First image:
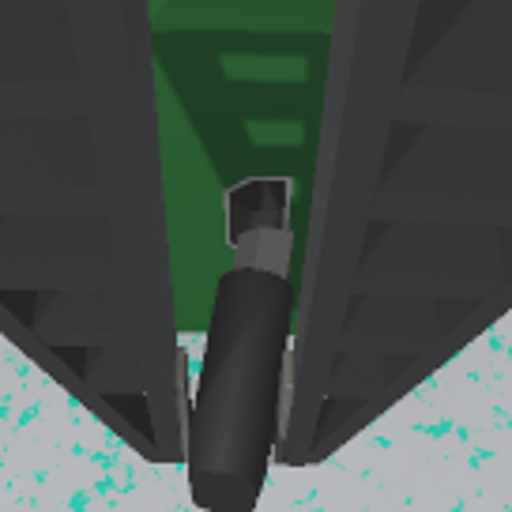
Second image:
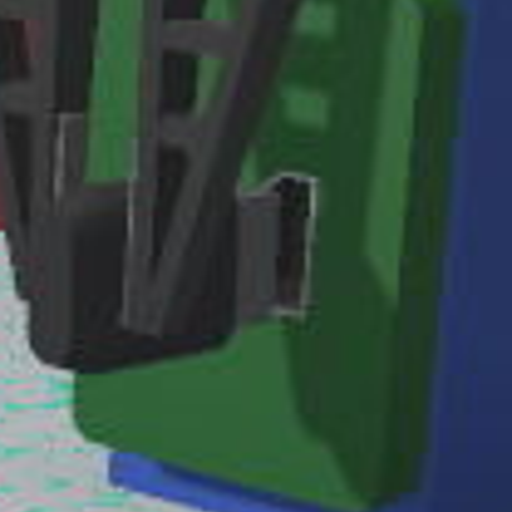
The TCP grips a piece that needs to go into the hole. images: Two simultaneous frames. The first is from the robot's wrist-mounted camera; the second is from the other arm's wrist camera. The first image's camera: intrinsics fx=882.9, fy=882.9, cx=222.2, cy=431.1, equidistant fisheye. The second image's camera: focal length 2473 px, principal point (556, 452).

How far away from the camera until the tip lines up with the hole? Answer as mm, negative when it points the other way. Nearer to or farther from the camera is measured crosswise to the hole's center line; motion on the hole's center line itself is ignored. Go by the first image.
-0.5
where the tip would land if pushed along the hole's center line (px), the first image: (264, 220)
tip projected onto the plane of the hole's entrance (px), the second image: (289, 247)
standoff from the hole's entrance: 6.9 mm
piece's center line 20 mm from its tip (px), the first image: (242, 385)
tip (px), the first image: (264, 258)
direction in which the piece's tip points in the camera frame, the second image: [0.63, -0.18, 0.75]
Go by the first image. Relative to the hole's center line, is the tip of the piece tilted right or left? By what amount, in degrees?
9° right
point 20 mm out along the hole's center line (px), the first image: (256, 336)
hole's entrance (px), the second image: (283, 242)
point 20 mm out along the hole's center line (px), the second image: (190, 256)
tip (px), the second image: (258, 252)
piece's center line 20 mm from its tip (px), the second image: (144, 271)
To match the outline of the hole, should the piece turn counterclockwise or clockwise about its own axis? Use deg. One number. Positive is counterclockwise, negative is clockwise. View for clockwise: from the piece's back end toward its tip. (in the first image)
1
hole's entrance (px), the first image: (257, 218)
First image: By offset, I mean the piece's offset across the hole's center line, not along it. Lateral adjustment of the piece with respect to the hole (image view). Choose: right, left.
Left
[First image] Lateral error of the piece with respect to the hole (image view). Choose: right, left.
Right
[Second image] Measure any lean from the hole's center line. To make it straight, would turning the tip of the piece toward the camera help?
No
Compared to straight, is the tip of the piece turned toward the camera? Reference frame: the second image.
Yes
